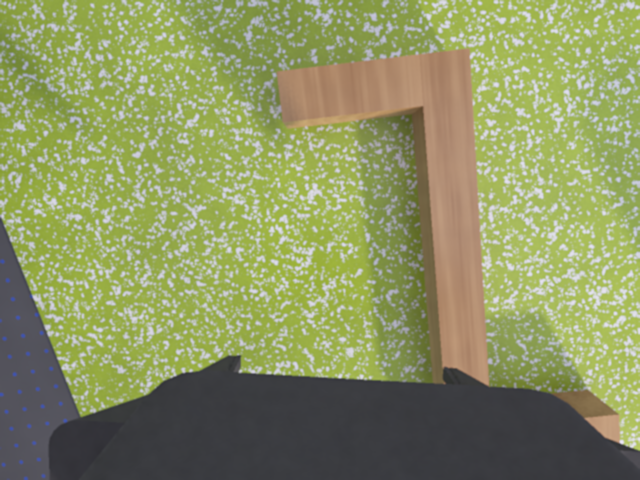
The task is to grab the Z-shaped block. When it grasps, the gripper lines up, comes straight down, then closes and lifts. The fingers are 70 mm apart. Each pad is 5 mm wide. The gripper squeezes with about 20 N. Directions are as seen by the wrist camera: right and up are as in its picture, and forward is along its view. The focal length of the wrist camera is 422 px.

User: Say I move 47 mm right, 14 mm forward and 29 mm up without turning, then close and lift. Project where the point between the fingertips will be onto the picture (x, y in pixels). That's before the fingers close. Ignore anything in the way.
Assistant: (464, 279)

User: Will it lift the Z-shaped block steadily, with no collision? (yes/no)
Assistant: no
